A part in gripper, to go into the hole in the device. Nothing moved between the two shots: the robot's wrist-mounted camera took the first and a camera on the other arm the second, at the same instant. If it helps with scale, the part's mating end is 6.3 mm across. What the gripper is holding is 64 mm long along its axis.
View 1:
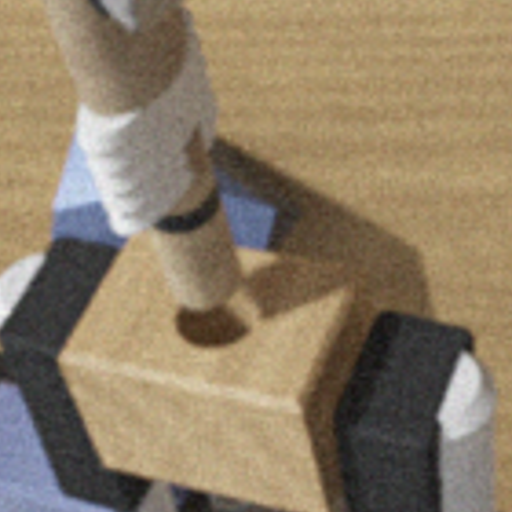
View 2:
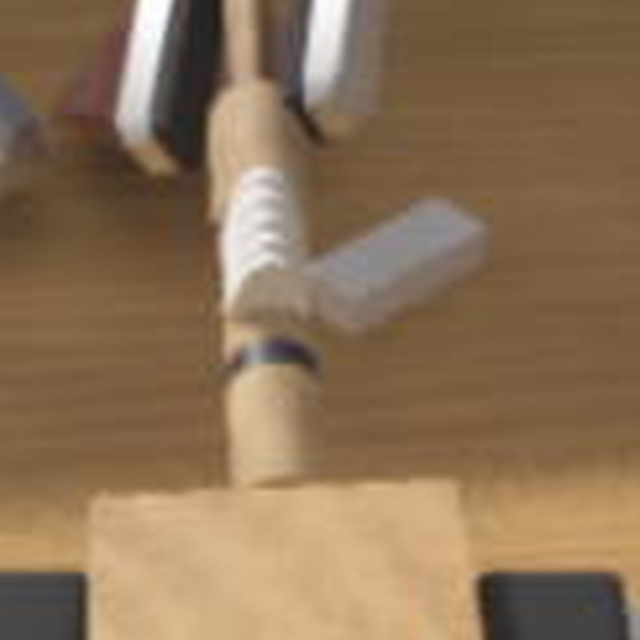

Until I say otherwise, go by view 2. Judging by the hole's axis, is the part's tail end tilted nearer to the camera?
Yes
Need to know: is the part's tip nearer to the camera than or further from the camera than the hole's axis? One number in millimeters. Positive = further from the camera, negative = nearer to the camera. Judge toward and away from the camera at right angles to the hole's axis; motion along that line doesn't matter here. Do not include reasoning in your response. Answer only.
0
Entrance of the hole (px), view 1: (217, 314)
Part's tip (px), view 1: (207, 281)
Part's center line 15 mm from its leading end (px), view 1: (166, 158)
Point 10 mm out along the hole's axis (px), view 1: (193, 235)
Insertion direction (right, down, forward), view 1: [0.13, 0.66, 0.74]
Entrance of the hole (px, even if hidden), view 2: (285, 557)
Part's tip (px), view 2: (281, 505)
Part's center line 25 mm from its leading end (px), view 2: (263, 233)
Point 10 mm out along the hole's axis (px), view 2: (275, 440)
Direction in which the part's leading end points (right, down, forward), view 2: [0.05, 0.75, -0.66]
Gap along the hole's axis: 4 mm
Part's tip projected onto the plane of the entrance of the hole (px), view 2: (285, 557)
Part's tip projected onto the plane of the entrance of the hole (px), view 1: (217, 314)
